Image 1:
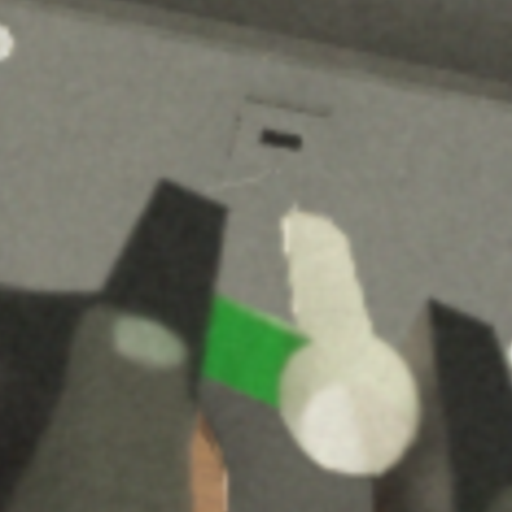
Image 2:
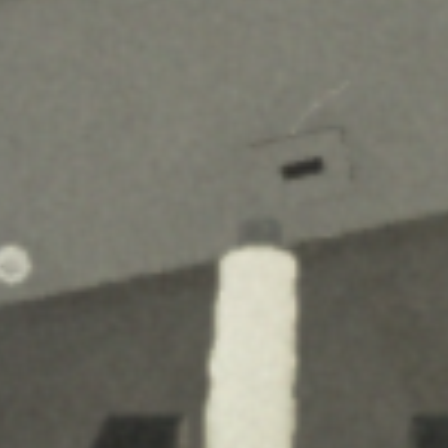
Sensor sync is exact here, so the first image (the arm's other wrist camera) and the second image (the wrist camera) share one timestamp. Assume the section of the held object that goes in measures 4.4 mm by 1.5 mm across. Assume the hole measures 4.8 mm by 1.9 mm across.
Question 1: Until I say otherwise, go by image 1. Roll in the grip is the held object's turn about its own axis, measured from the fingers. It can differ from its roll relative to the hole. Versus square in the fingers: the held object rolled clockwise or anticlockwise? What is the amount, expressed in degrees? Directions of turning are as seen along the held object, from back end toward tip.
Hard to tell from this view: somewhere between 22° clockwise and 6° anticlockwise. A closer look or another angle would help.

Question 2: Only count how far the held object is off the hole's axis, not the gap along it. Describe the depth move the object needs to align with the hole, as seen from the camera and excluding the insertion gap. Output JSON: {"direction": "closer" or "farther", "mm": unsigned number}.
{"direction": "closer", "mm": 3}

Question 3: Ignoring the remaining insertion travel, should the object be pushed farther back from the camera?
No.

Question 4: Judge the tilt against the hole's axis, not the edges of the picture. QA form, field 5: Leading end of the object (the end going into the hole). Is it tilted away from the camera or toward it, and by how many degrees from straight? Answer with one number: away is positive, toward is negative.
4°

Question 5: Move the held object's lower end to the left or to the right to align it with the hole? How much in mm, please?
Left, 3 mm

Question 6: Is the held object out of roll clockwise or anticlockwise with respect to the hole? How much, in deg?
Hard to tell from this view: somewhere between 30° clockwise and 2° clockwise. I'd look again from closer, or from another side.

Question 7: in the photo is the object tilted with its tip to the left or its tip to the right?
left

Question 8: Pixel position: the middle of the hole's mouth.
(280,139)

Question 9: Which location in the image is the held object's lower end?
(310,211)

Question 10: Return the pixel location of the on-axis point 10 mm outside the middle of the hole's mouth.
(280,164)

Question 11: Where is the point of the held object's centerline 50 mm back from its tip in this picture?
(341,364)

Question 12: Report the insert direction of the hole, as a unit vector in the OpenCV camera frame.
[-0.02, -0.20, 0.98]

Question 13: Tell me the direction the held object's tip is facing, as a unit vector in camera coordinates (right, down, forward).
[-0.05, -0.13, 0.99]

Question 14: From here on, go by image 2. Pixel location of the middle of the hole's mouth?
(302,169)

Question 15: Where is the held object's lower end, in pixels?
(261,221)

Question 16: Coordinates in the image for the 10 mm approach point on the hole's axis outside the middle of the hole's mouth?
(301,200)

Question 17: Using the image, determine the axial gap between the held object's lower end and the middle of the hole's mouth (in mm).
19 mm

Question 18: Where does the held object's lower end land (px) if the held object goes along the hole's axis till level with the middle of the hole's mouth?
(266,159)

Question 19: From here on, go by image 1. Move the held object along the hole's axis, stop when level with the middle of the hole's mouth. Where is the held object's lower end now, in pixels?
(307,162)

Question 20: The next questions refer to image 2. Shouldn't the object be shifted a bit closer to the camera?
No

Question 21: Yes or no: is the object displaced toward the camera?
Yes
